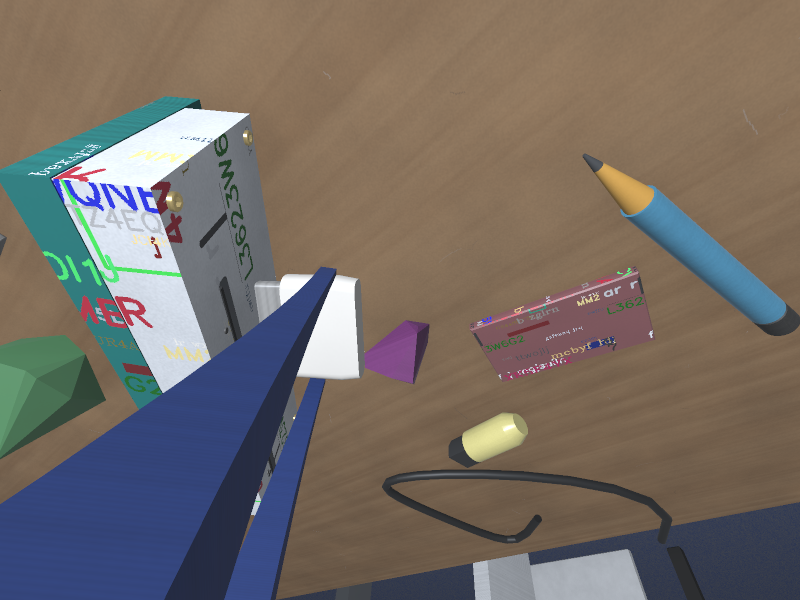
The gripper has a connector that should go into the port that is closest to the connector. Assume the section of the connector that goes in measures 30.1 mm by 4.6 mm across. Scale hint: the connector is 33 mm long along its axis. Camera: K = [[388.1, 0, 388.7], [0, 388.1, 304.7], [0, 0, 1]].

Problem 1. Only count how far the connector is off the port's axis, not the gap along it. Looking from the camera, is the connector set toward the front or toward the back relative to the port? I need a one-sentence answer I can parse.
It is set toward the back.

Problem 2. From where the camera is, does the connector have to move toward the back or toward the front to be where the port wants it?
front

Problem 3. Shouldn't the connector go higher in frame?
Yes

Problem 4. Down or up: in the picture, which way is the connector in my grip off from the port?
down

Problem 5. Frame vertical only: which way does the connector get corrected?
Toward the top

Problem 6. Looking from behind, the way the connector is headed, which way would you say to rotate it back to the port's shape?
Counterclockwise.

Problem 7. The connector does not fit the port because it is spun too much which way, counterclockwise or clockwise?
clockwise

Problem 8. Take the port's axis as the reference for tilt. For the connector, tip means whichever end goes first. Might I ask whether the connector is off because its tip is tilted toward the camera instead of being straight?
No

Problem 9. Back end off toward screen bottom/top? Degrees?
Toward screen top, 3.1°
